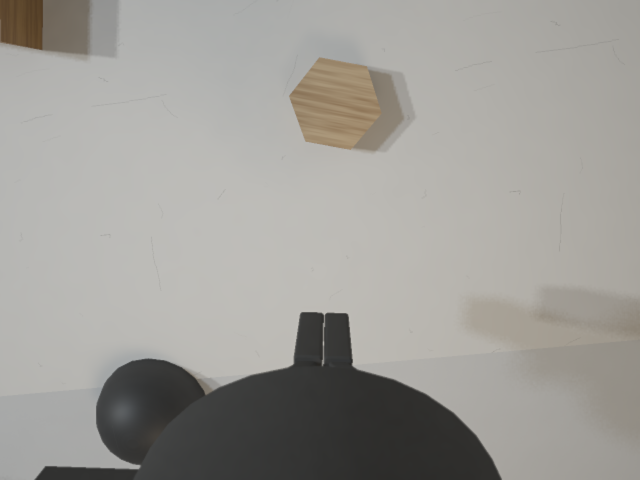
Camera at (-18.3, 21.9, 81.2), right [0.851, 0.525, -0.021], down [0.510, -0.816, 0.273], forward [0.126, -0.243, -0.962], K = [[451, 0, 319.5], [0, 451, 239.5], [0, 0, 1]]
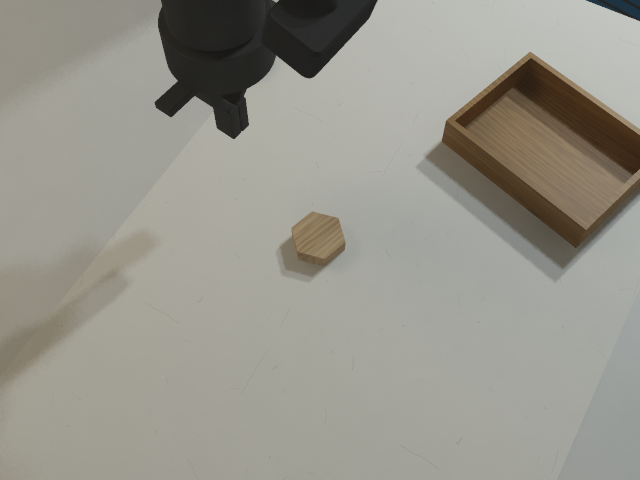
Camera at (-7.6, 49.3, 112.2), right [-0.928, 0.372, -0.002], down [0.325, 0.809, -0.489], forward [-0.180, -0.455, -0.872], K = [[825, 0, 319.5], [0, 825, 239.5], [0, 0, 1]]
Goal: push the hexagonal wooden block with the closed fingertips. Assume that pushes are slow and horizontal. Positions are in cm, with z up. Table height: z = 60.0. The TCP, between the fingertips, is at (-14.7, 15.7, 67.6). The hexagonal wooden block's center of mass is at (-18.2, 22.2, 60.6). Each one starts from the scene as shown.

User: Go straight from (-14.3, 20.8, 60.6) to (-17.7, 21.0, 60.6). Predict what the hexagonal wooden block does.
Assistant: It slides, and turns clockwise by about 35° (seen from above).

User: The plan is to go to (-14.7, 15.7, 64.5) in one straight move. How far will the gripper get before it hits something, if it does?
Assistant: All the way

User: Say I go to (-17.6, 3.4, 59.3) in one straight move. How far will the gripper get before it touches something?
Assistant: About 11.0 cm

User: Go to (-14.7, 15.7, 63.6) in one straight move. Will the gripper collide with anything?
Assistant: No.

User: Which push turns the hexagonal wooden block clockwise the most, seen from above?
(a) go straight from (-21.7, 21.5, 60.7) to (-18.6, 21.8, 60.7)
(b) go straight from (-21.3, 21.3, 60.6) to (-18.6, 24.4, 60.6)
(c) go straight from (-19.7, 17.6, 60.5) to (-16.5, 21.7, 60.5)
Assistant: (b)
